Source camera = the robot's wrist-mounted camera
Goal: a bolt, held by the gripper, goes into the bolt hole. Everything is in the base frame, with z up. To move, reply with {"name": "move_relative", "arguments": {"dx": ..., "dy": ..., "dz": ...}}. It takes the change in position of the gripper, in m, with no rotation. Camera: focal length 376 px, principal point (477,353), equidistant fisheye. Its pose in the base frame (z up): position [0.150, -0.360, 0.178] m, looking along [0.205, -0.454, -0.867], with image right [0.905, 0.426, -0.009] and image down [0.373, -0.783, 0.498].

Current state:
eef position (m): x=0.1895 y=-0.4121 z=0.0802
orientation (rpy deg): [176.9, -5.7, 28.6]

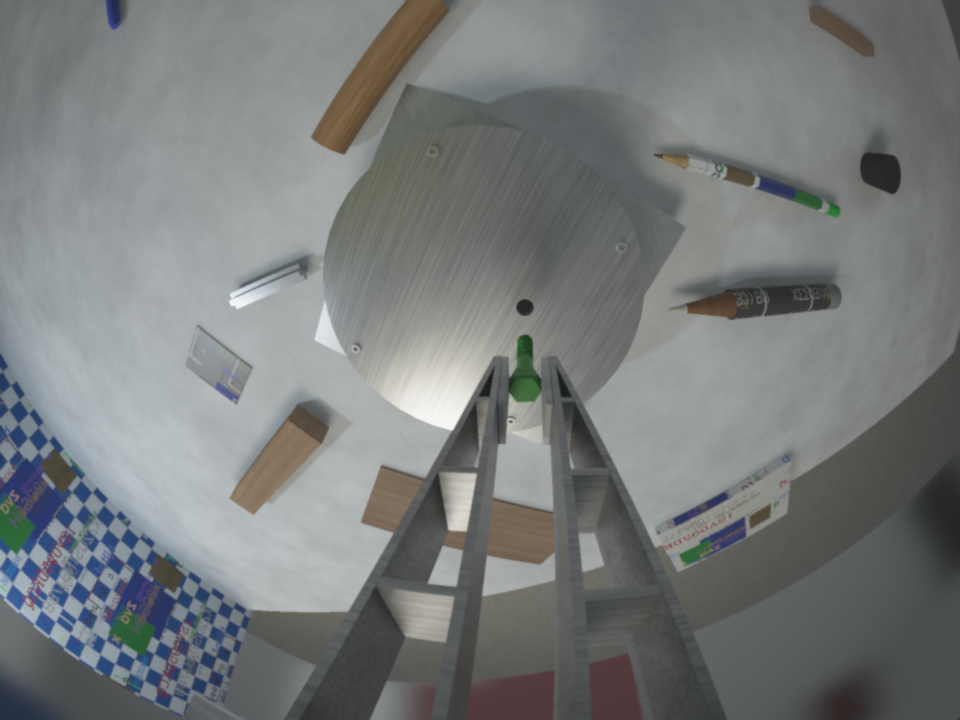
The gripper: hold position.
{"name": "move_relative", "arguments": {"dx": 0.0000, "dy": 0.0000, "dz": 0.0000}}
